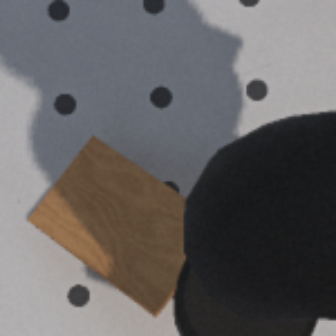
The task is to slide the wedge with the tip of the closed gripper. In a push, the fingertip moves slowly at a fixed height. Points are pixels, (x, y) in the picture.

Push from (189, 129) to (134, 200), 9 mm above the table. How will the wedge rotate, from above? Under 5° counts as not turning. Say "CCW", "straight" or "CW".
CCW
